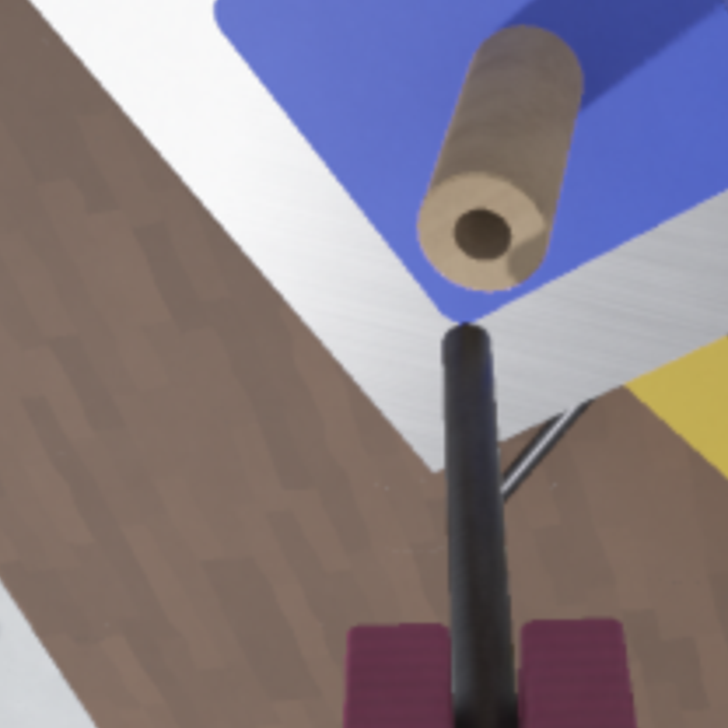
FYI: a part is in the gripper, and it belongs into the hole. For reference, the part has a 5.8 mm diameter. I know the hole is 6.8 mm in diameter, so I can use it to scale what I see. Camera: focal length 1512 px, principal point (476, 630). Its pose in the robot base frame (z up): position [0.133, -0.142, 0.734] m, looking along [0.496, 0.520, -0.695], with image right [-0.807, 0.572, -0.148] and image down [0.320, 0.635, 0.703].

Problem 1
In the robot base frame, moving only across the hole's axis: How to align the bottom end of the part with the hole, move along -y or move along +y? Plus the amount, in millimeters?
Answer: 7 mm -y
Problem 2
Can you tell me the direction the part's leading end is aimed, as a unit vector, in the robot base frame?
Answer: [0.15, -0.11, -0.98]
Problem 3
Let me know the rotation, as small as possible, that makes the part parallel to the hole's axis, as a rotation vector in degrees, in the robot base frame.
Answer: [6, 9, 0]
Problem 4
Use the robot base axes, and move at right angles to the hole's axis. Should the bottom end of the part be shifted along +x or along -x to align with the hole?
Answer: -x
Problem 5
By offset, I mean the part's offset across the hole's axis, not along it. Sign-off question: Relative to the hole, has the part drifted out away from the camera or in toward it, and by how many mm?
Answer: Out away from the camera, 9 mm
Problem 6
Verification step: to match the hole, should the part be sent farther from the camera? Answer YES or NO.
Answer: NO
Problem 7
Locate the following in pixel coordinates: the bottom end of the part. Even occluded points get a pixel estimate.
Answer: (466, 344)
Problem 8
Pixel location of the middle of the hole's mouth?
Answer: (482, 235)
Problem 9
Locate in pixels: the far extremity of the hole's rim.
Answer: (476, 260)
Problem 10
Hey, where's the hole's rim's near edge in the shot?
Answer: (489, 209)
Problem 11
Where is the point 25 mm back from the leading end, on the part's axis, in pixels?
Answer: (473, 484)
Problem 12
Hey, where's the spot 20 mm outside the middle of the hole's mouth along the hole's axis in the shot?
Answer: (454, 334)
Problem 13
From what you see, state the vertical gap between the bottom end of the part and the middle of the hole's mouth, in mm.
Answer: 9
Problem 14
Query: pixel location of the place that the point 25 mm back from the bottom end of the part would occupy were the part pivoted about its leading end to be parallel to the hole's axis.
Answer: (429, 483)
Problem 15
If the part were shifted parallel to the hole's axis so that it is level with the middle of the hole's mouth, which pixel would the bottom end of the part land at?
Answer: (478, 301)
